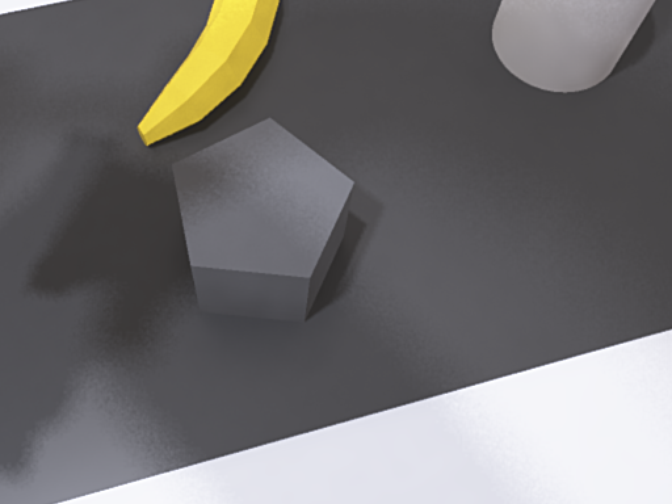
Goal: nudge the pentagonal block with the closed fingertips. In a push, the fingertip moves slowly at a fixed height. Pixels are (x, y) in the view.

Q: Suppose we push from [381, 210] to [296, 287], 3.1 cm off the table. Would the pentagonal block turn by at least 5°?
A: Yes.
